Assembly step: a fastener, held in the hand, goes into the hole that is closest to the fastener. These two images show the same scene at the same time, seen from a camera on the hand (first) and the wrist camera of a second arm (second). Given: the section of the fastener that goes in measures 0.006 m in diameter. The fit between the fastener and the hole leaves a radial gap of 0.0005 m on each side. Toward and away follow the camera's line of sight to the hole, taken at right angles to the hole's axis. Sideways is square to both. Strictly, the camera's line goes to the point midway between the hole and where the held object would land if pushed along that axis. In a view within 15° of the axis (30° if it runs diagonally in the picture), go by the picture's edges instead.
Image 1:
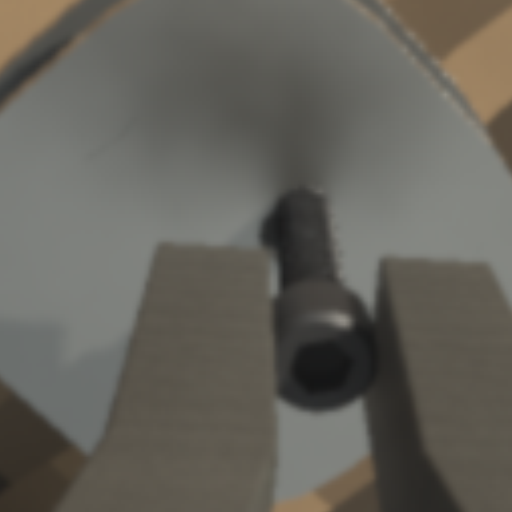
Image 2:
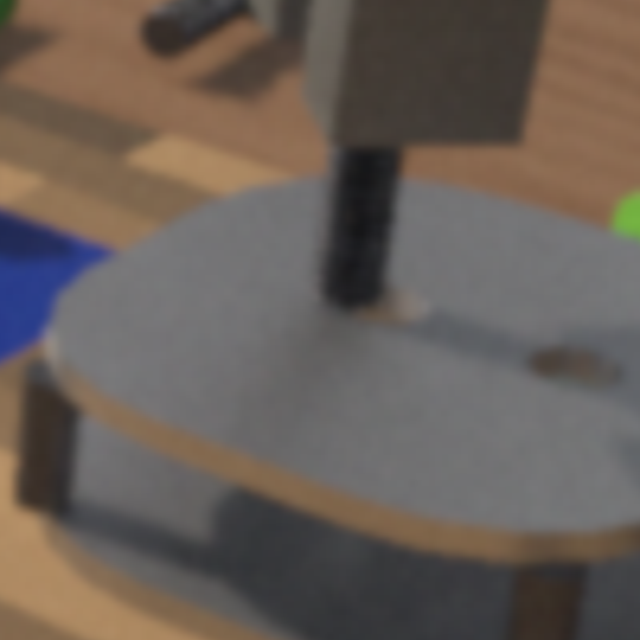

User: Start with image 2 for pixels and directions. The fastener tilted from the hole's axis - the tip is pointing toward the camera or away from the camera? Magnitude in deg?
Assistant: 2.8 deg away

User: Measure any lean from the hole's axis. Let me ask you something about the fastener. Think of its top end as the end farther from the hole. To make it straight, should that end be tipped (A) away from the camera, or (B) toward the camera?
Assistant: A

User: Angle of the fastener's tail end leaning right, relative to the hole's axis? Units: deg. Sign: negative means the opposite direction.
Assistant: 0.8

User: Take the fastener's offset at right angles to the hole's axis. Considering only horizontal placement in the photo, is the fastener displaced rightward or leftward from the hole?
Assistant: It's displaced leftward.

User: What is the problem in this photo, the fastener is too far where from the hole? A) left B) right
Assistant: A

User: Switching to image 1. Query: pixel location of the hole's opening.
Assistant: (294, 234)

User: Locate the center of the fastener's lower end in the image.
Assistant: (303, 211)

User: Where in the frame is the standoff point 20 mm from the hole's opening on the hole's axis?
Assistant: (316, 350)

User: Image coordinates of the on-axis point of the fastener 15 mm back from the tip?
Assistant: (312, 292)

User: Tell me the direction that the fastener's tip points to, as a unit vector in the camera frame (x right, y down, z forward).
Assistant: [-0.02, -0.28, 0.96]

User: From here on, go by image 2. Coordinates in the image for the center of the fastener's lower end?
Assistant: (346, 296)

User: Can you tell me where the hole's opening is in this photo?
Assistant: (382, 303)

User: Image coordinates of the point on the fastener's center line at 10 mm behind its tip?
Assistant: (361, 187)

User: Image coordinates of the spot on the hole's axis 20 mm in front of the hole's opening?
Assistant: (410, 76)

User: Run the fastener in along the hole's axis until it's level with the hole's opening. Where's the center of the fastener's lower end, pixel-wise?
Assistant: (345, 299)

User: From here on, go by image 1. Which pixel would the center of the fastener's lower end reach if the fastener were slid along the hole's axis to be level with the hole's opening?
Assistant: (303, 209)

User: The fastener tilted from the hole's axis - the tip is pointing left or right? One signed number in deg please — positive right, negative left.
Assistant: 2.8

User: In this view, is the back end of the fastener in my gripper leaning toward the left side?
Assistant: Yes
